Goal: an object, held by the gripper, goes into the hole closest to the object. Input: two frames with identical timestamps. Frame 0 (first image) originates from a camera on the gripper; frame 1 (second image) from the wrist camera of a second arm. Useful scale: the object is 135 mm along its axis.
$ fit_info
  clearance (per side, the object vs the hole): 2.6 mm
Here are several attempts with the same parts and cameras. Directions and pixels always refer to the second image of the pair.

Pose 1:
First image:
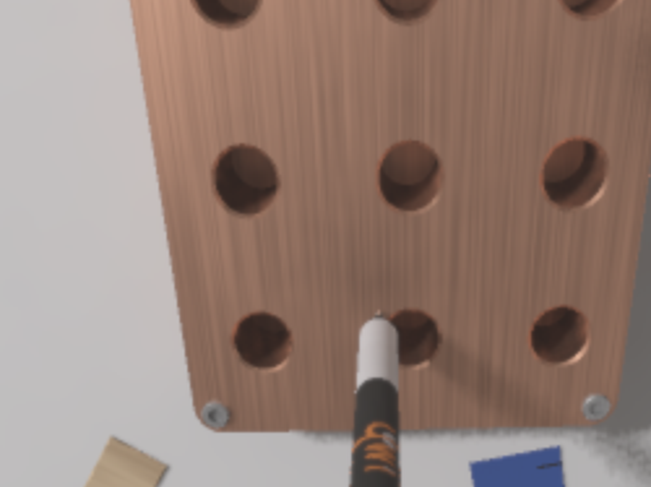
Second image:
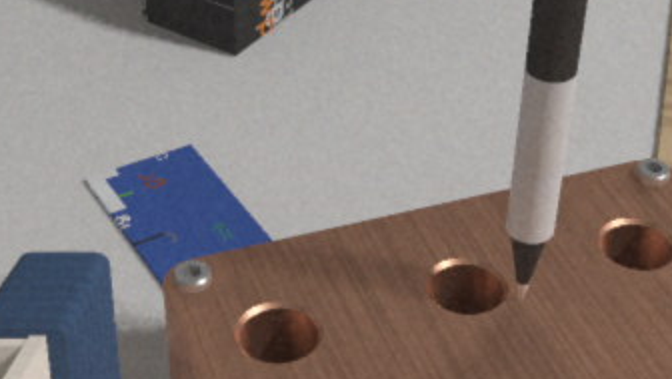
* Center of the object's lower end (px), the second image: (520, 297)

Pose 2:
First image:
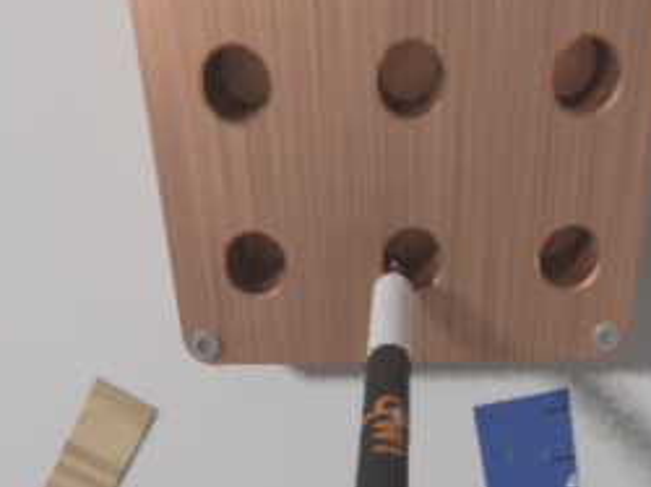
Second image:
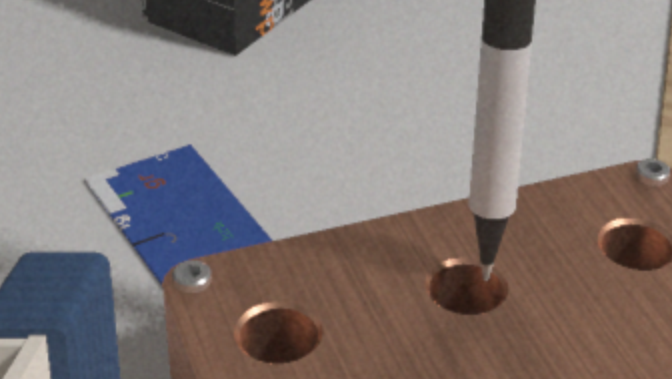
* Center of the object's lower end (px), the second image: (485, 279)

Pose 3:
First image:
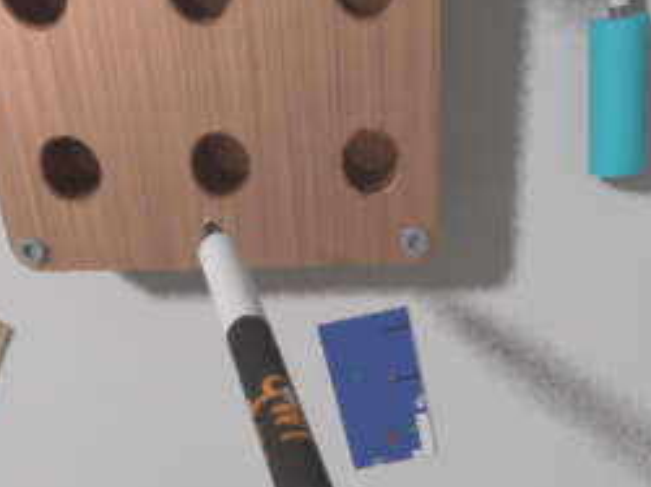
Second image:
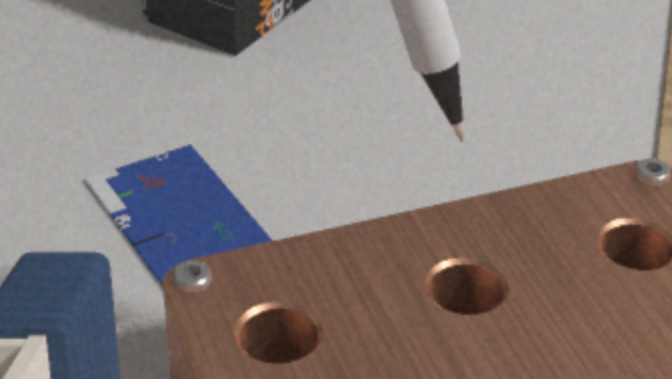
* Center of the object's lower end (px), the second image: (462, 140)

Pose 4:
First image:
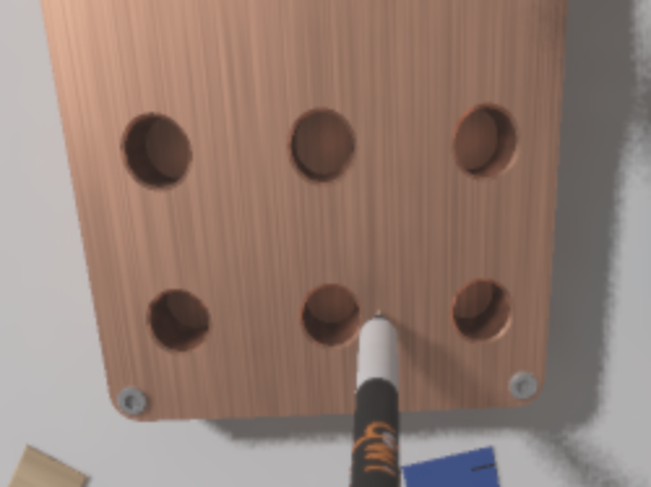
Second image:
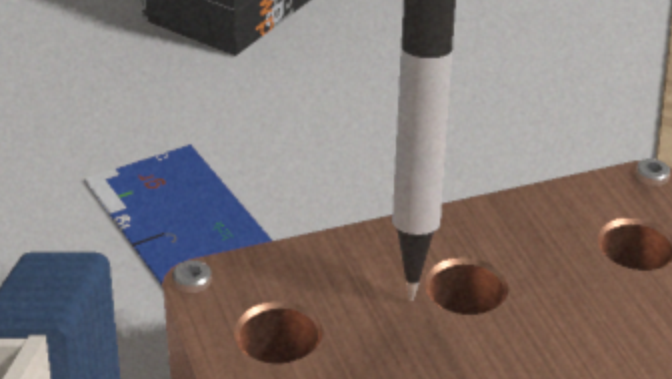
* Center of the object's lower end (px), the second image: (411, 299)

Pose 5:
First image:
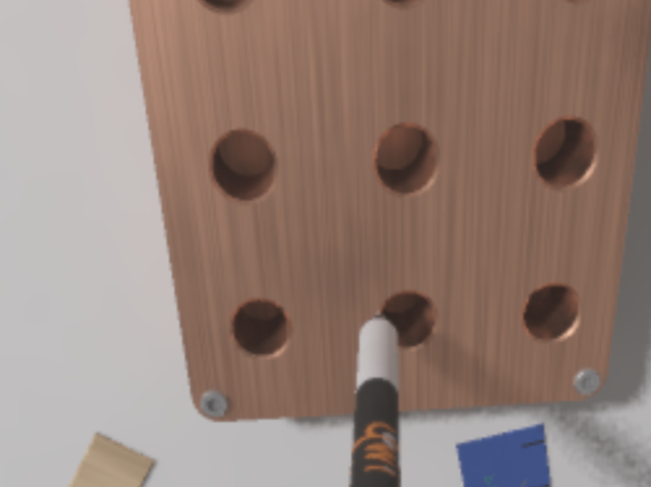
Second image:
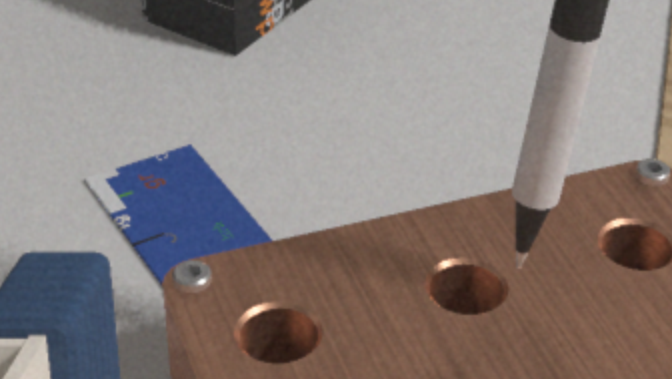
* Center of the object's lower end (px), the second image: (518, 267)

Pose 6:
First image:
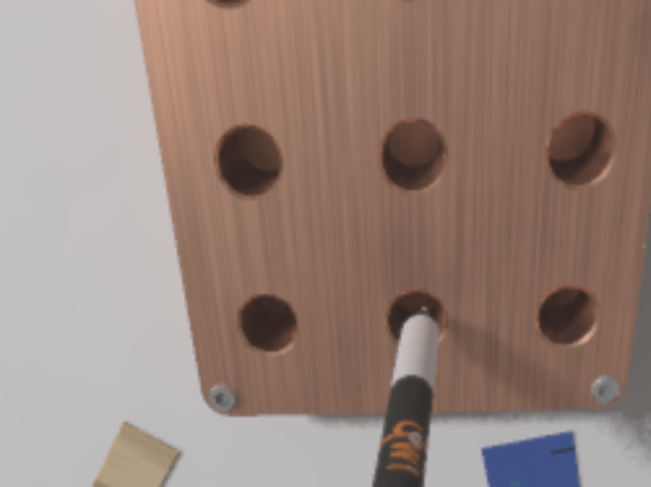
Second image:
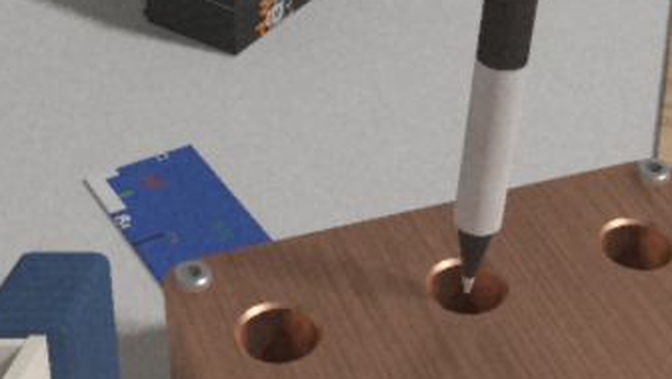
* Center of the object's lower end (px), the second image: (466, 291)
